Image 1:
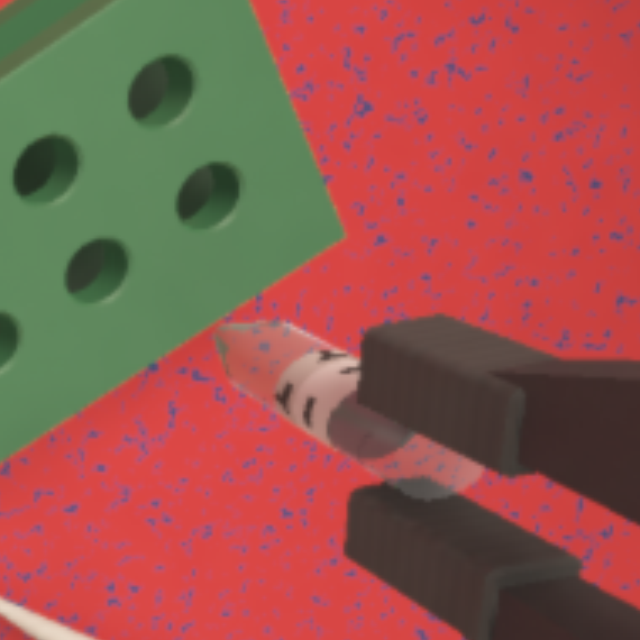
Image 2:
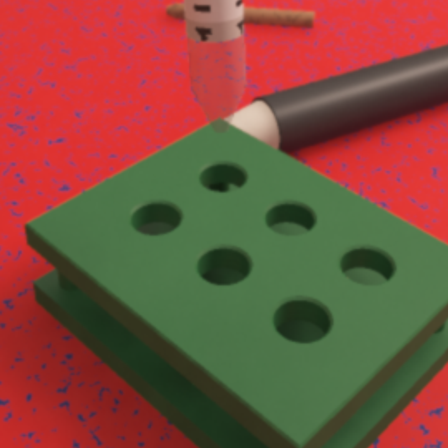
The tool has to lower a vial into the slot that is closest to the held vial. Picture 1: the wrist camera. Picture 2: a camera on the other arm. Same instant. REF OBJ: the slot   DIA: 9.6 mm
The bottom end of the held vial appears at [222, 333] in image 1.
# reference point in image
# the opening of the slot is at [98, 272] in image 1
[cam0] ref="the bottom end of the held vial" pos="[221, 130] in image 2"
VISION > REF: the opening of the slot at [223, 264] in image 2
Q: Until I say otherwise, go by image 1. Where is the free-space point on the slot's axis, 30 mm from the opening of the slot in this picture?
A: [265, 337]
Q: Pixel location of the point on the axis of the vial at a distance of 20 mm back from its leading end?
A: [336, 398]
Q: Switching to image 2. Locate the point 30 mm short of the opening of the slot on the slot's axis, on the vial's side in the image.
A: [226, 126]
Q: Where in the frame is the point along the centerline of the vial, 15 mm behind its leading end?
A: [216, 45]
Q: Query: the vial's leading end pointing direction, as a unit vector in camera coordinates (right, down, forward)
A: [0.04, 0.91, 0.40]
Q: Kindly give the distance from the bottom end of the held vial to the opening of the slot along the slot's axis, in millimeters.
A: 27
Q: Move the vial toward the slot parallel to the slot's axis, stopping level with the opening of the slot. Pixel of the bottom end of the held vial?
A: [219, 252]
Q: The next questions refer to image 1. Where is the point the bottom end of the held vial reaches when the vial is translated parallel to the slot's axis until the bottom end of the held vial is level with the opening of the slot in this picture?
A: [77, 274]
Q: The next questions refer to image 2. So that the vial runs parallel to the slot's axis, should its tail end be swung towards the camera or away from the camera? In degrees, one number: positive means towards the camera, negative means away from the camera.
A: 8
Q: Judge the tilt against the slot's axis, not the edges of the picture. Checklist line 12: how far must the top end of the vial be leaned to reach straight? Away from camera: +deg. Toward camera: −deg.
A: -8°
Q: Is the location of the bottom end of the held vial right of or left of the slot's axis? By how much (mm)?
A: 1 mm left
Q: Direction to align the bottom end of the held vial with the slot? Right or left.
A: right
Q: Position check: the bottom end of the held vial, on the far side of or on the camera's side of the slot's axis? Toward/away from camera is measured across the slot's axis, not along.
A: far side
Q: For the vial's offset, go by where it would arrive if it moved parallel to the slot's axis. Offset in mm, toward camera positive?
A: -3 mm
